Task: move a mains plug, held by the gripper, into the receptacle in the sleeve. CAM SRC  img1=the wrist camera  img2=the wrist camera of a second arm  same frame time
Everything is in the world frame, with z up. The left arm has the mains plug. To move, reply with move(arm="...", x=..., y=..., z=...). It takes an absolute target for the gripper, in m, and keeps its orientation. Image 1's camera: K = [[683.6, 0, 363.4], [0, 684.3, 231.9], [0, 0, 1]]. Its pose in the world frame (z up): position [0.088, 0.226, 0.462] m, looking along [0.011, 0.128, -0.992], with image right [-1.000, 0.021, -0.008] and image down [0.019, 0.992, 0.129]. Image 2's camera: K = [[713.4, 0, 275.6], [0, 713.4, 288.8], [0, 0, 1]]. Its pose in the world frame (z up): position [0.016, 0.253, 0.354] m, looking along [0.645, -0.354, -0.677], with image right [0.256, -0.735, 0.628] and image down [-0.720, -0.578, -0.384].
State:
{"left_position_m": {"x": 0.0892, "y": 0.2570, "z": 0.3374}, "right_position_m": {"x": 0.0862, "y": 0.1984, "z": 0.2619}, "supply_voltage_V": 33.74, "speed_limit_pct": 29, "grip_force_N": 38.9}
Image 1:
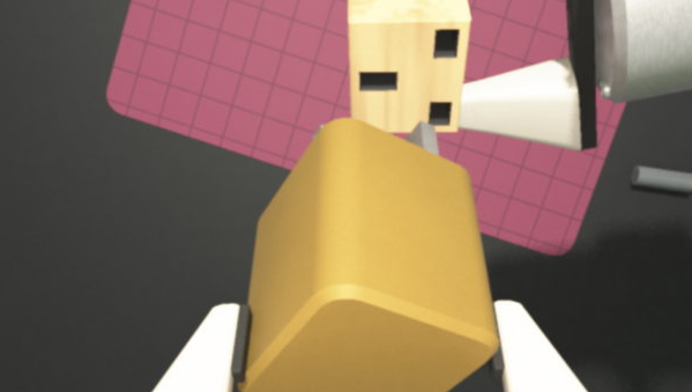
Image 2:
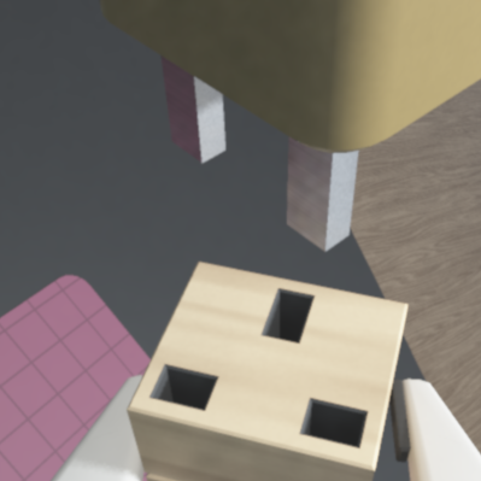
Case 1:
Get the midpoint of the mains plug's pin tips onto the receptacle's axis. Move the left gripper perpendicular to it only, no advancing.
move(arm="left", x=0.0769, y=0.2578, z=0.3367)
